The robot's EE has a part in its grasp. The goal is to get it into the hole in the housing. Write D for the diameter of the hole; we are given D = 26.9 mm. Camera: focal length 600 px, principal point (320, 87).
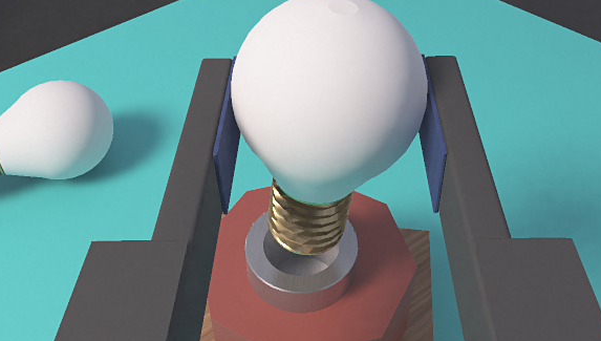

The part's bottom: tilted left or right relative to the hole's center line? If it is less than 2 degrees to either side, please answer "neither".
left
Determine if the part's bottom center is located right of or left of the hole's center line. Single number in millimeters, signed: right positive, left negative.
+2
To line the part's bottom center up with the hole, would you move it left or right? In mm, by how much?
left, 2 mm
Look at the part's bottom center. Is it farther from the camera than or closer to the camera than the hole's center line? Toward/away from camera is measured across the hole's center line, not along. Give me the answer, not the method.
closer
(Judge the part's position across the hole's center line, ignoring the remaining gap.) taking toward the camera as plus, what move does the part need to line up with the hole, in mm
-4 mm
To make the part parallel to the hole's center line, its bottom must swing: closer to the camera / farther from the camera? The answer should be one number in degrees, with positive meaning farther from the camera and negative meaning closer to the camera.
-1
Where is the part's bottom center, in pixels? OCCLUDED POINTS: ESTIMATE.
(306, 224)
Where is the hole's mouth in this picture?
(301, 243)
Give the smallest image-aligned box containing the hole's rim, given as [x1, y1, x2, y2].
[263, 213, 339, 275]
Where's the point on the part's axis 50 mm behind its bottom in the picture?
(325, 110)
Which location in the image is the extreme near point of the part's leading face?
(306, 254)
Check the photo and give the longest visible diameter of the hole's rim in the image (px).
76 px
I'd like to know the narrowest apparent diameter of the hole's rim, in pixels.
62 px
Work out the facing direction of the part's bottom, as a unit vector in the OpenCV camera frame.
[-0.12, 0.78, 0.62]
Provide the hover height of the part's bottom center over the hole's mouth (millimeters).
15 mm
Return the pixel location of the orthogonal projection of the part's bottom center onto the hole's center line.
(301, 214)
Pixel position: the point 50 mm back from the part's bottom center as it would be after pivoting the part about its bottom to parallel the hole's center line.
(305, 107)
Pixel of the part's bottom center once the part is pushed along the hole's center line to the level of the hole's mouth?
(306, 252)
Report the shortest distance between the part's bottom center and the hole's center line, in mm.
5 mm
